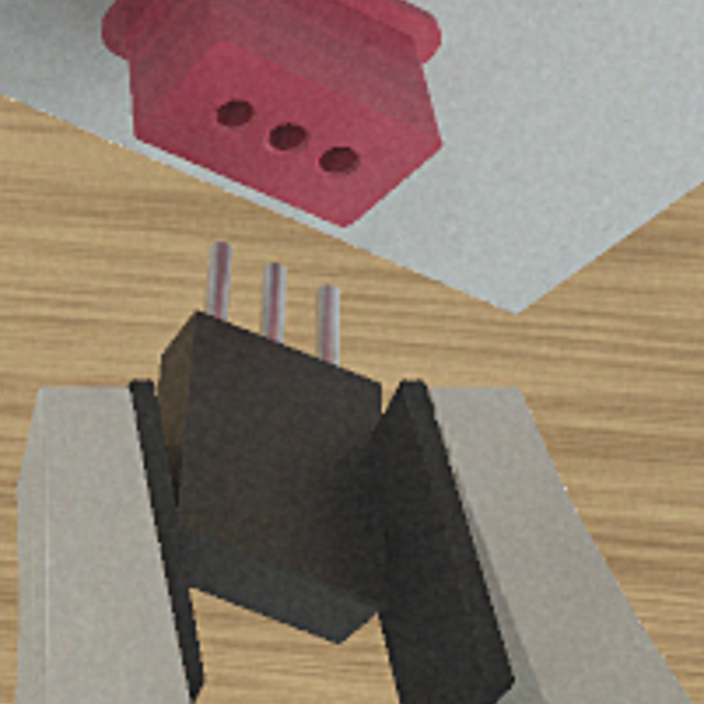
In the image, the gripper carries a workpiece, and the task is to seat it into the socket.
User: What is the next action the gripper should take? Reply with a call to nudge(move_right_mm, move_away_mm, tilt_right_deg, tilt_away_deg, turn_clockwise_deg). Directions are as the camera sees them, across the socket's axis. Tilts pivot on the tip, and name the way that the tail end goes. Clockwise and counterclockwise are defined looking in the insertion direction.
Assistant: nudge(2.6, -14.4, 7, 7, 9)
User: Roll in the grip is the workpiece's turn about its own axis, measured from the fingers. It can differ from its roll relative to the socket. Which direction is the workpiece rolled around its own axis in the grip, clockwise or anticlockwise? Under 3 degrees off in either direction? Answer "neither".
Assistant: Clockwise
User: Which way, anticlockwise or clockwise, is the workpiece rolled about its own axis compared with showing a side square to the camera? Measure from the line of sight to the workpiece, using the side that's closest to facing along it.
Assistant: Clockwise
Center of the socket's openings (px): (287, 139)
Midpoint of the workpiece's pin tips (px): (274, 271)
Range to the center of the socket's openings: 12.9 cm
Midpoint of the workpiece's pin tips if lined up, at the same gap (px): (288, 150)
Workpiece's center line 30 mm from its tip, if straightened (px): (320, 576)
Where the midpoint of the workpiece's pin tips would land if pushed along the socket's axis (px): (272, 261)
